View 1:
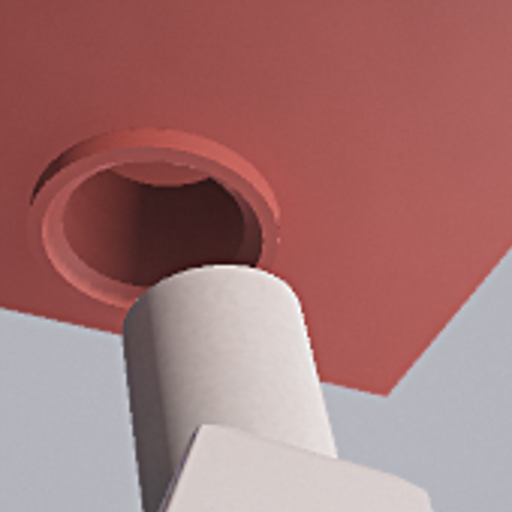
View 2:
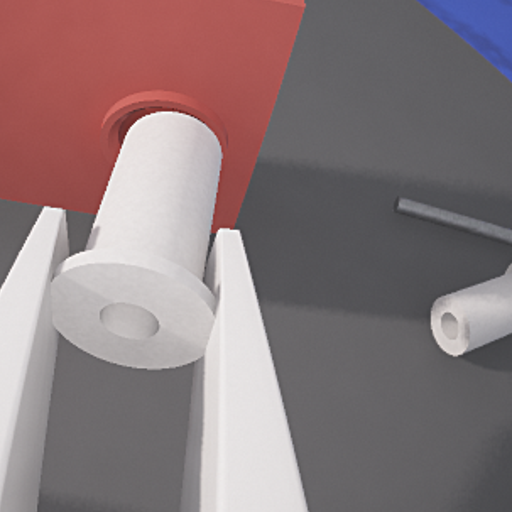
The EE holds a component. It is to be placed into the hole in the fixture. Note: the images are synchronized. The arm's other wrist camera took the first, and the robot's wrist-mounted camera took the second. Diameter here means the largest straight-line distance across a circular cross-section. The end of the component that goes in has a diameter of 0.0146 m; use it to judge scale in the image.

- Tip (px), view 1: (211, 327)
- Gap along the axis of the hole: 6.2 mm
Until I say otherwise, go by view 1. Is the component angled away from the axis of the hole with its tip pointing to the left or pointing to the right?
Left
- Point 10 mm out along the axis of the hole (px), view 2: (155, 196)
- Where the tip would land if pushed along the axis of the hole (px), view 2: (176, 123)
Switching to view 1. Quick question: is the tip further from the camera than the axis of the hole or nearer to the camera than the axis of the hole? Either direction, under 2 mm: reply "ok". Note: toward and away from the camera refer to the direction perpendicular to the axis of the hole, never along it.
Further
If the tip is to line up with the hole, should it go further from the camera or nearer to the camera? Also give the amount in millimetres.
3.1 mm nearer
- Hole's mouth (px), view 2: (163, 147)
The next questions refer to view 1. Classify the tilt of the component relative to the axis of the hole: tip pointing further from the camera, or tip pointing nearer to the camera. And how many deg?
1 deg further
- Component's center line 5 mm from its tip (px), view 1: (220, 376)
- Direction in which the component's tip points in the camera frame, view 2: [0.17, -0.65, 0.74]
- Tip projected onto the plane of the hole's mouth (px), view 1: (214, 270)
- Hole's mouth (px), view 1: (152, 241)
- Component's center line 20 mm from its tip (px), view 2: (147, 252)
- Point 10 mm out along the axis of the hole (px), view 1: (143, 336)
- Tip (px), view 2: (172, 152)
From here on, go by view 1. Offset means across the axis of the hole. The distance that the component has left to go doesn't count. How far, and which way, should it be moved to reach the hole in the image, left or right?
5.3 mm left
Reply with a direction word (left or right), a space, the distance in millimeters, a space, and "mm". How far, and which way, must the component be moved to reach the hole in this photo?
left 5.3 mm
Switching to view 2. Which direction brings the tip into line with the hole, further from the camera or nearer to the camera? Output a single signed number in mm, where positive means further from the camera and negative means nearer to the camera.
+5.9
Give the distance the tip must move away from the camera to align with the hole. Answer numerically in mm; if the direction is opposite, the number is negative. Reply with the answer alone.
+5.9
